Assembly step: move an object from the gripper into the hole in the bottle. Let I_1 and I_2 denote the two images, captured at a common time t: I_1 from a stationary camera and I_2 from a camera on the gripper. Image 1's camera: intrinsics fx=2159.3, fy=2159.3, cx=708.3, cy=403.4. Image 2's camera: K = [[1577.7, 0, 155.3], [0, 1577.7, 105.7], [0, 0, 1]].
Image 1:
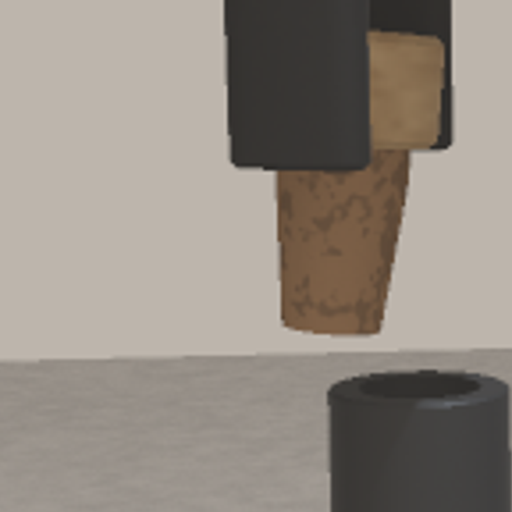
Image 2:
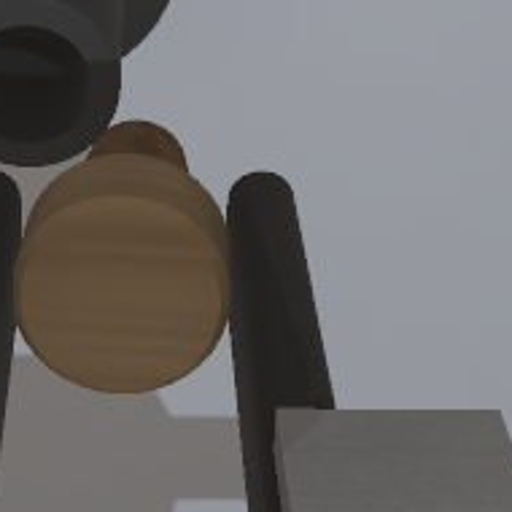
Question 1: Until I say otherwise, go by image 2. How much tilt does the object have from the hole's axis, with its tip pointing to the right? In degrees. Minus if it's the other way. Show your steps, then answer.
Tip at (137, 166)
30 mm back along its center line: (122, 280)
If it were straight, that would be at (137, 302)
The difference has a component of 17.1 px to the left
At about 10.17 px/mm, that's 17.1 / 10.17 = 1.7 mm
Its tail end leans asin(1.7 / 30) = 3° that way, so its tip points to the right
Final answer: 3

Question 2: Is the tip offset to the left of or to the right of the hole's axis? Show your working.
Tip at (137, 166), hole at (27, 85)
Gap along the axis ≈ 9.2 mm
Pushed straight in, it lands at (137, 132)
Its miss has a component of 112.7 px to the right
Scale that way ≈ 8.32 px/mm
Offset = 112.7 / 8.32 = 13.5 mm
Final answer: Right

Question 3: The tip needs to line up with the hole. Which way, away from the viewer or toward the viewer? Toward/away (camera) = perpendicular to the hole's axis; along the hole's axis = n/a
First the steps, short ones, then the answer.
Image 2: tip at (137, 166), hole at (27, 85)
Image 1: tip at (331, 327), hole at (419, 386)
Let g be the gap along the axis, d the offset away from image 2's camera, and s the offset to the right in image 2
s ≈ 13.5 mm
In image 2 it looks 7.3 mm out along the axis: 0.41 g + 0.91 d - 0.08 s = 7.3
In image 1 it looks 7.1 mm out along the axis: 0.98 g + 0.08 d - 0.17 s = 7.1
Solving: g = 9.2 mm, d = 5.1 mm
Final answer: Toward

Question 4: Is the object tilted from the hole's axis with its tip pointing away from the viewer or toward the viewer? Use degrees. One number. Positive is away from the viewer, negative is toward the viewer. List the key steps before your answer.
Tip at (137, 166)
30 mm back along its center line: (122, 280)
If it were straight, that would be at (137, 302)
The difference has a component of 20.7 px toward the viewer
At about 8.77 px/mm, that's 20.7 / 8.77 = 2.4 mm
Its tail end leans asin(2.4 / 30) = 5° that way, so its tip points away from the viewer
Final answer: 5
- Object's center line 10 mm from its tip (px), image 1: (337, 242)
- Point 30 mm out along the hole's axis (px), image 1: (414, 142)
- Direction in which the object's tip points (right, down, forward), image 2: [0.04, -0.34, 0.94]
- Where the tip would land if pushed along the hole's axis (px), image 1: (333, 404)
